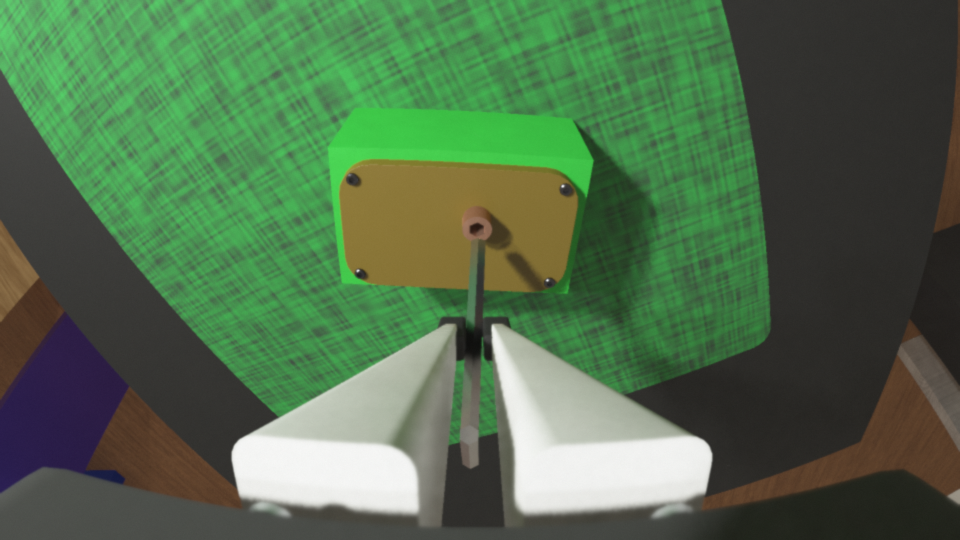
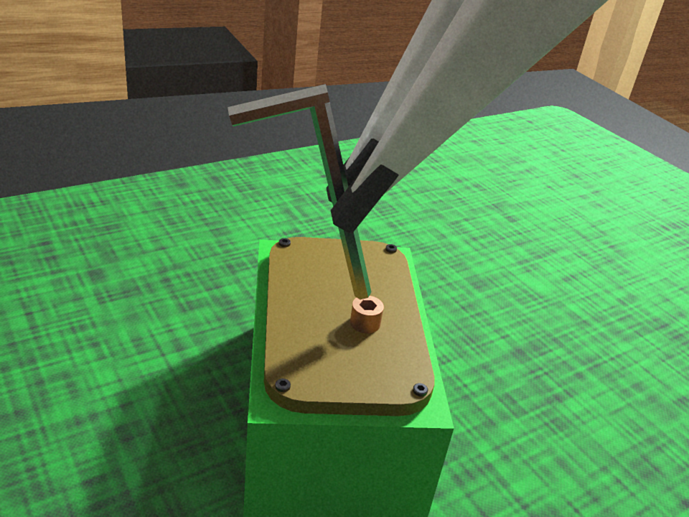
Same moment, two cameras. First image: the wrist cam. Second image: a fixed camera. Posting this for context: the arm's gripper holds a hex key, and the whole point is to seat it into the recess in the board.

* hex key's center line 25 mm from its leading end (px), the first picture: (475,304)
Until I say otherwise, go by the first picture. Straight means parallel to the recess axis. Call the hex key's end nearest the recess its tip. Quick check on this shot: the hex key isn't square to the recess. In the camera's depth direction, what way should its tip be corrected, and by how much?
Away from the camera, 17°
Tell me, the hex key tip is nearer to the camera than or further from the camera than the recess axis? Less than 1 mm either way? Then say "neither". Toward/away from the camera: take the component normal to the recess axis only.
further
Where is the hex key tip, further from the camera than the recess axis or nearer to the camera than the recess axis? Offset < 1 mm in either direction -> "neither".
further
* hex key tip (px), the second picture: (363,295)
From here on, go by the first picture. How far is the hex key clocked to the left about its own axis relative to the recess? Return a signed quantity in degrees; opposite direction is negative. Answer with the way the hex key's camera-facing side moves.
3
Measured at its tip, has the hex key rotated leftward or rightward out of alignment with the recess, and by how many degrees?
Rightward, 2°
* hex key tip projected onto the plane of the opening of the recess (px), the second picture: (361,306)
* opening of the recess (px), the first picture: (477,229)
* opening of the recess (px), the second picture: (368,305)
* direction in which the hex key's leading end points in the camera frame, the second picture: [0.19, 0.81, 0.56]
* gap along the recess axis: 4.5 mm
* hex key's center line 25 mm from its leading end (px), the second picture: (348,230)
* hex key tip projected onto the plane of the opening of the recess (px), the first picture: (478,235)
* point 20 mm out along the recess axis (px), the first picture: (477,263)
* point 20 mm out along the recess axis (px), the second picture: (376,254)
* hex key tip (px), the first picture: (478,242)
